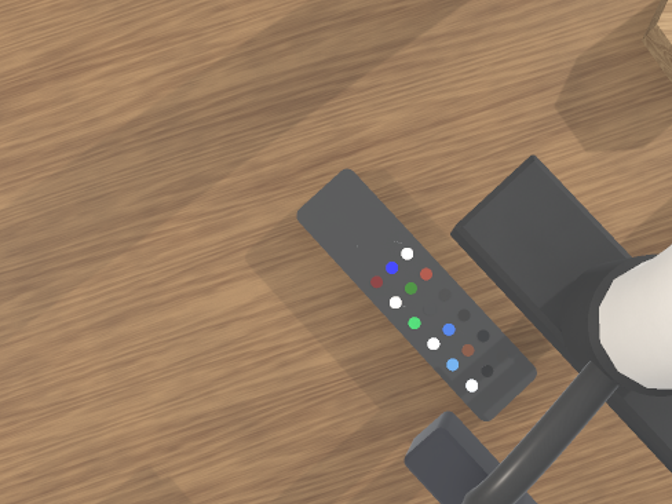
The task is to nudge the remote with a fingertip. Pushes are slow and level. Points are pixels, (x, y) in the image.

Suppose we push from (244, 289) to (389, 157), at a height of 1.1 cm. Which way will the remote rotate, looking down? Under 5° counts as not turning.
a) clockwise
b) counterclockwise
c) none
a
